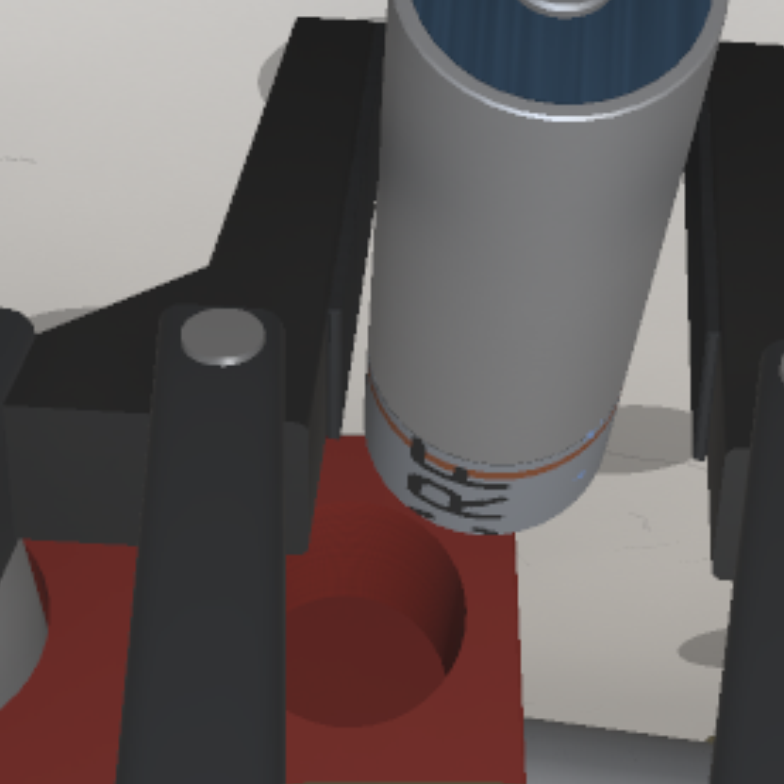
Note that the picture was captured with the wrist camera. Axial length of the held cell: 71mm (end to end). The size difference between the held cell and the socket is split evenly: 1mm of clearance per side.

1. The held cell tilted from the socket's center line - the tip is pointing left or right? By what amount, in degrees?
Right, 1°

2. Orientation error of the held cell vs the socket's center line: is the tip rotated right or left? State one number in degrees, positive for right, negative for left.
1

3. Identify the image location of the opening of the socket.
(350,612)

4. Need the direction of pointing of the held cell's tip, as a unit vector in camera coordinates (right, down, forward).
[-0.08, 0.49, 0.87]

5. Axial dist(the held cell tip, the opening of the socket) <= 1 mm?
No

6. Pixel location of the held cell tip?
(486,420)

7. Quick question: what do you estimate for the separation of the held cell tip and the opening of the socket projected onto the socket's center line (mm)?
40.3 mm

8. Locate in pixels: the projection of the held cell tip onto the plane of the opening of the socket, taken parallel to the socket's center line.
(457,568)

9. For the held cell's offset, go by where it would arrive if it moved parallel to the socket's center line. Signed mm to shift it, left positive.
9.9 mm

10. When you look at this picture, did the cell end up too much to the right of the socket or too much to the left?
right

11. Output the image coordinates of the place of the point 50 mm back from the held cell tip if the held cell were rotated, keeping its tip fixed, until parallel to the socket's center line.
(538,151)

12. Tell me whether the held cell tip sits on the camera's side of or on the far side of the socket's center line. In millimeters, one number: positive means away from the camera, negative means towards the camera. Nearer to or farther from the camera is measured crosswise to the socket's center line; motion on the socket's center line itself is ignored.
5.9

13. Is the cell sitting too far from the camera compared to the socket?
Yes
